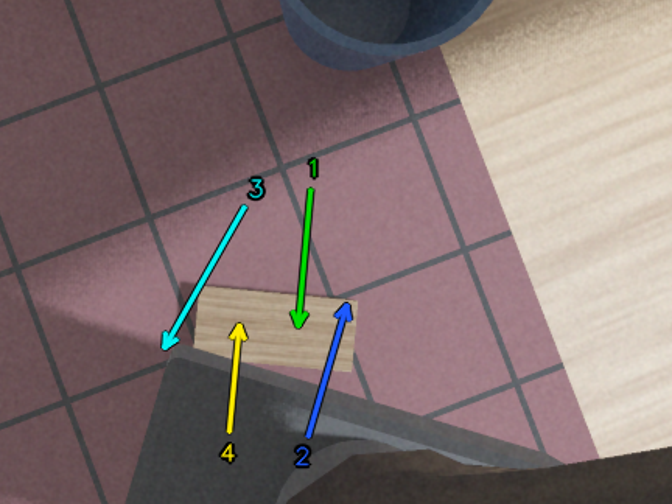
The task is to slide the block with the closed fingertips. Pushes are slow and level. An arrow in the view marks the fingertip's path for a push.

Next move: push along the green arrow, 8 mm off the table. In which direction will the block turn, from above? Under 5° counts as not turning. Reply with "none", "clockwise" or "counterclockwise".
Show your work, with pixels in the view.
The push goes from (310, 190) to (298, 325).
In the view, it goes mostly down.
The center of mass is at (274, 327).
The push's line passes right of the center of mass.
Pushing down, right of the center of mass, turns it clockwise.
Answer: clockwise
